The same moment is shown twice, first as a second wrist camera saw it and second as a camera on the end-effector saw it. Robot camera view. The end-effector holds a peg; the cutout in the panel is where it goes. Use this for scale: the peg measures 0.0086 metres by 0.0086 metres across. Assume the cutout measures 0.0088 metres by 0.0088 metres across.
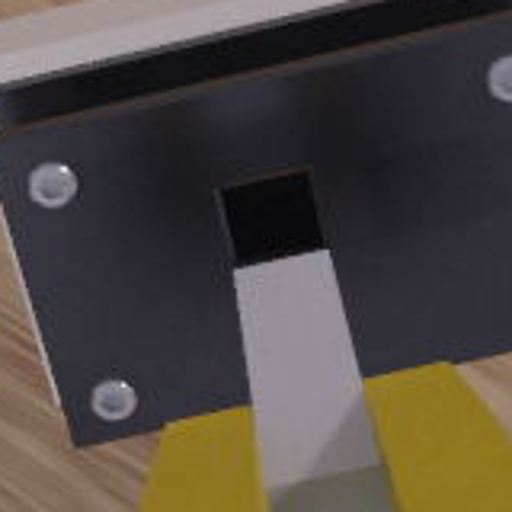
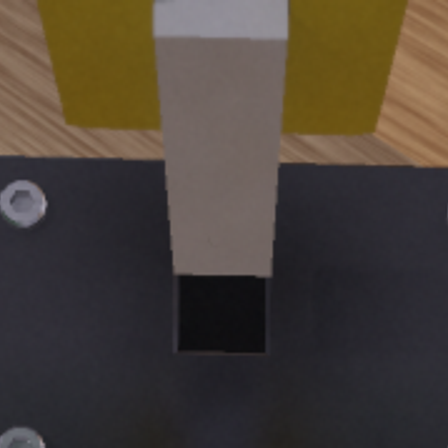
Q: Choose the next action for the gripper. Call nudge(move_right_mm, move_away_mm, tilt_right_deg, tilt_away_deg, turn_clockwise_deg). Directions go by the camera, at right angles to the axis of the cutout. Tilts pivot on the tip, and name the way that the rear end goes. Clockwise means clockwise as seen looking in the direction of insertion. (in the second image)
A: nudge(0.0, 0.0, 0, 0, 0)

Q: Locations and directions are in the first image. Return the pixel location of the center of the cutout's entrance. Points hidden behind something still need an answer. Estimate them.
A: [273, 221]

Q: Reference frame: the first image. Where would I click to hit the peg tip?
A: [290, 301]

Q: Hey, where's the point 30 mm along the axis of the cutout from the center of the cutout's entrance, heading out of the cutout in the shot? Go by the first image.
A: [304, 369]

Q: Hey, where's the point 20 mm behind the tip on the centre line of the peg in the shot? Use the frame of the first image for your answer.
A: [312, 413]

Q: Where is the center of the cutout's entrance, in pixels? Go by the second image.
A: [221, 306]

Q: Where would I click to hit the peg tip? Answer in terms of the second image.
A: [222, 227]

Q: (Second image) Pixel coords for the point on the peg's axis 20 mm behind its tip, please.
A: [222, 105]

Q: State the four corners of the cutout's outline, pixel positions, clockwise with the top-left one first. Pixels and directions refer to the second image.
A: [178, 261], [266, 263], [265, 351], [177, 349]

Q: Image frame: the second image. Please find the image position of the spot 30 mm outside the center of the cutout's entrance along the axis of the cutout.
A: [223, 155]

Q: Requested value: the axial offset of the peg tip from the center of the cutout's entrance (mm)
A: 17 mm

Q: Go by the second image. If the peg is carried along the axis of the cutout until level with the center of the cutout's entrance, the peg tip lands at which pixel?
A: [222, 306]

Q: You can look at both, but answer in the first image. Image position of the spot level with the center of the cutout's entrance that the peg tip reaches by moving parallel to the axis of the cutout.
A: [273, 221]
